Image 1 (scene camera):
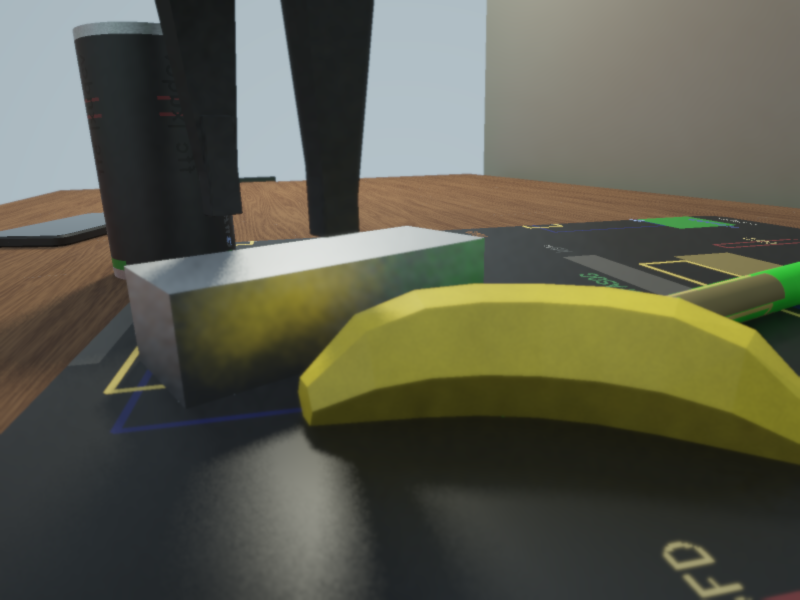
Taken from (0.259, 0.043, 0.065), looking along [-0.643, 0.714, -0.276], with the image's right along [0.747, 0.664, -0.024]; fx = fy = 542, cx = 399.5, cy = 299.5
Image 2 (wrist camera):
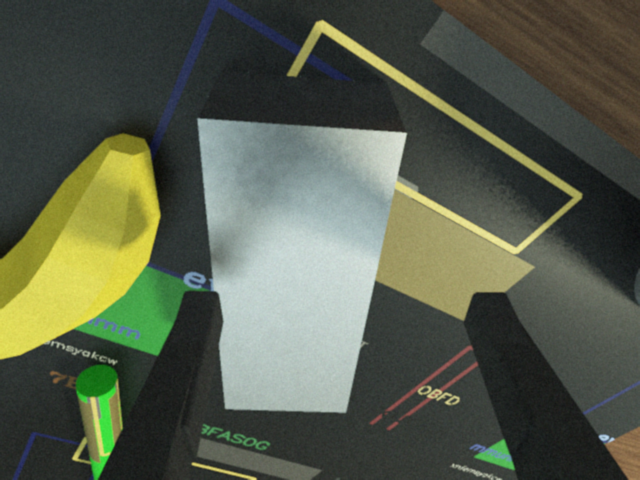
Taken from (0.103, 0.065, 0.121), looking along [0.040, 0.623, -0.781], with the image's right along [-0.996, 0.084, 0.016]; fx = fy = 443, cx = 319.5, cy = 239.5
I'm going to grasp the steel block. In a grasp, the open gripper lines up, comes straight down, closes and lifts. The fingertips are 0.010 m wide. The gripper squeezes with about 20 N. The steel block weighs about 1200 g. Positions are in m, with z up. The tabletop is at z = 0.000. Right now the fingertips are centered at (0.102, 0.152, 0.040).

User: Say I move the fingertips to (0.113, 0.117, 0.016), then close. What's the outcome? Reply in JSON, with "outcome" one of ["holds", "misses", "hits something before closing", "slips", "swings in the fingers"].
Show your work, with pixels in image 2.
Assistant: Open fingertips: (166, 147) and (418, 150)
Their height above the table: 0.016 m
Way in: clear.
The fingers overlap it by 0.015 m from their tips.
Width at the pads: 0.045 m
Once gripped, the pads press on it head-on.
Weight: about 1200 g
Center of mass: (294, 270), 0.044 m horizontally from the middle of where it's gripped
That's more twist than the pads can resist.
Answer: {"outcome": "swings in the fingers"}
